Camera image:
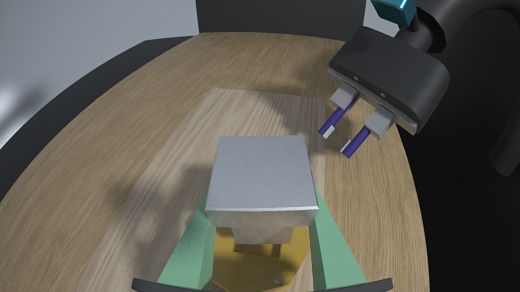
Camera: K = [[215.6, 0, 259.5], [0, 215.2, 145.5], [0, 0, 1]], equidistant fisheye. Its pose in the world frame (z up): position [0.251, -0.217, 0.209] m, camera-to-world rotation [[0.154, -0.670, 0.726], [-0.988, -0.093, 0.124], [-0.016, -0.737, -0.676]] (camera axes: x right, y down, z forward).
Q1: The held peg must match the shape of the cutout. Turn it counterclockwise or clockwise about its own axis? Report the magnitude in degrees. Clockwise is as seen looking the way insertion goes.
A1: Clockwise, 9 degrees

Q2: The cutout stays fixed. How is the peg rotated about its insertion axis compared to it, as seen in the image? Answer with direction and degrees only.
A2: counterclockwise 9 degrees

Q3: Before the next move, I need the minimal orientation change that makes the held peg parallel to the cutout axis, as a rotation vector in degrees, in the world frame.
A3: [1, 0, 0]

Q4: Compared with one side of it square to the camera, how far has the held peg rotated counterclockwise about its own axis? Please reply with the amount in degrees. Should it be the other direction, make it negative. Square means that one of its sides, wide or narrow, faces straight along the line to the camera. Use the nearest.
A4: -1

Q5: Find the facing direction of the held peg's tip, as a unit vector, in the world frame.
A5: [0.00, -0.01, -1.00]

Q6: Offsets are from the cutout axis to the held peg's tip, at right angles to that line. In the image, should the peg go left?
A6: Yes

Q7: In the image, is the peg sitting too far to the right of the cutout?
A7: Yes

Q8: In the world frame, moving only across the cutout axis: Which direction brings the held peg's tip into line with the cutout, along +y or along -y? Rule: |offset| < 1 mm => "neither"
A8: +y

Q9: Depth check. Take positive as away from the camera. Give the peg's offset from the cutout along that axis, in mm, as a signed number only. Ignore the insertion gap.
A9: -3

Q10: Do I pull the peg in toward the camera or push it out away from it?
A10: Push it out away from the camera, 3 mm.

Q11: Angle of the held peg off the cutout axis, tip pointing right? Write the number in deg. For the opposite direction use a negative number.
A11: +1

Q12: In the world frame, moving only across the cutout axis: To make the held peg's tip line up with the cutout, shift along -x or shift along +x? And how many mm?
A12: +x, 2 mm
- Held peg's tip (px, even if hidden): (263, 221)
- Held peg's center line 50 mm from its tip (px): (262, 180)
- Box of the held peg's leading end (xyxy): [238, 202, 288, 243]
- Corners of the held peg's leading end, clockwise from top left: (241, 202), (285, 202), (288, 242), (238, 243)
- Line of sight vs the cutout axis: 24 degrees
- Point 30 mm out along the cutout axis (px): (258, 218)
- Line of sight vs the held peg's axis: 28 degrees
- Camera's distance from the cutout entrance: 19.2 cm
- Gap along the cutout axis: 29 mm
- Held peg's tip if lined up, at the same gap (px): (258, 218)
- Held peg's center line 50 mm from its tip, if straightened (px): (262, 181)
